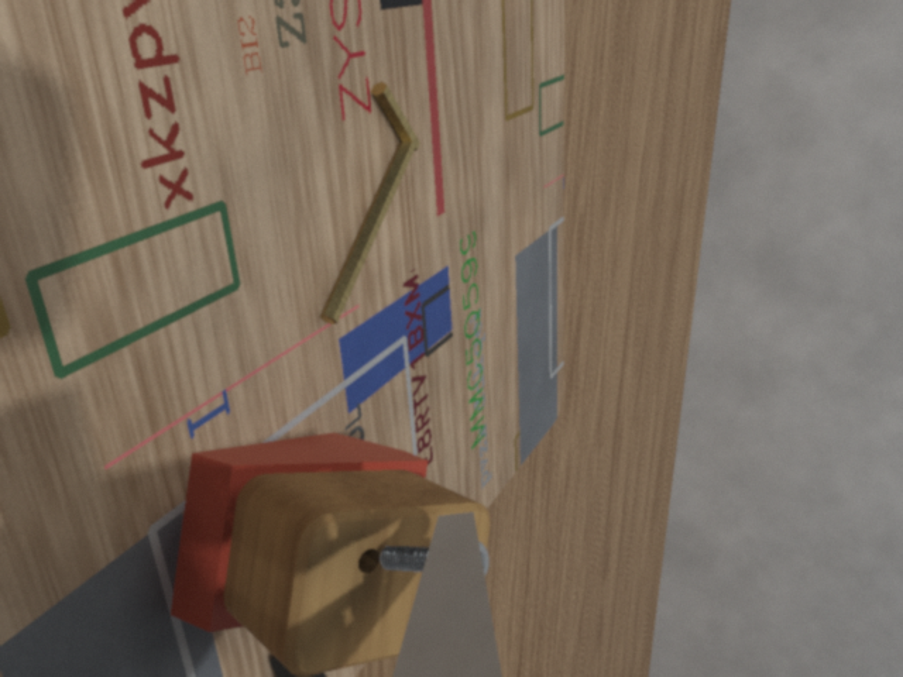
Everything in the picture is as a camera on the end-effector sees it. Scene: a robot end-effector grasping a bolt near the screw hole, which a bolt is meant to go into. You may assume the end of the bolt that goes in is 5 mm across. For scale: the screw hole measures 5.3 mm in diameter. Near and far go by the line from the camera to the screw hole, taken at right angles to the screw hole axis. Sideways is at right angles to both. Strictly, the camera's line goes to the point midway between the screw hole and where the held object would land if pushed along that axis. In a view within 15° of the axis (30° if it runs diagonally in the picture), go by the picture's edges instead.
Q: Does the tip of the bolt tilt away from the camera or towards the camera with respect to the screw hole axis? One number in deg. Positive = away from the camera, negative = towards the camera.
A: -2

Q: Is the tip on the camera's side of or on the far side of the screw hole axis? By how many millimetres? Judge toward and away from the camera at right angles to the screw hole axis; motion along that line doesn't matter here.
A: Far side, 2.1 mm

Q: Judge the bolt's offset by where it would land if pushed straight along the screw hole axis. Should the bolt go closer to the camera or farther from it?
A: Closer

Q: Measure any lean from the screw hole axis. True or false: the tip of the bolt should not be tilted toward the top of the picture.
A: False

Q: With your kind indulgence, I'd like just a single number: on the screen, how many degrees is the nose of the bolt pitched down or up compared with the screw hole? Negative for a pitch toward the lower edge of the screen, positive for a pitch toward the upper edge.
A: -20°

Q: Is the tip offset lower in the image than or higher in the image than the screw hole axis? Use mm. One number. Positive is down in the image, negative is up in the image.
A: -2.5

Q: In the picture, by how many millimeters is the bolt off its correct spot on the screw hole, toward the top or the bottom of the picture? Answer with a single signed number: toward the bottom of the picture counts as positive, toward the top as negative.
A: -2.5 mm

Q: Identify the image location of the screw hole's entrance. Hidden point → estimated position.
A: (369, 561)

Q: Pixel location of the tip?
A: (387, 557)

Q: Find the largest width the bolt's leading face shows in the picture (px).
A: 24 px

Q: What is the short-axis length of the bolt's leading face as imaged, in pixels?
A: 16 px

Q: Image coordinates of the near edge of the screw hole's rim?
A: (360, 555)

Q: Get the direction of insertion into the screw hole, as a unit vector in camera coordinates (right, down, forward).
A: [-0.63, -0.14, 0.77]

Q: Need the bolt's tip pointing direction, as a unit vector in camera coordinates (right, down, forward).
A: [-0.79, 0.13, 0.60]

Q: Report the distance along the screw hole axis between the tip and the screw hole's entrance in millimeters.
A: 2.0 mm

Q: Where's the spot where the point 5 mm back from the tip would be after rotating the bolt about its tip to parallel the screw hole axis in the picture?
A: (401, 566)

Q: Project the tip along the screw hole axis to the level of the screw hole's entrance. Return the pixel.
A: (382, 554)
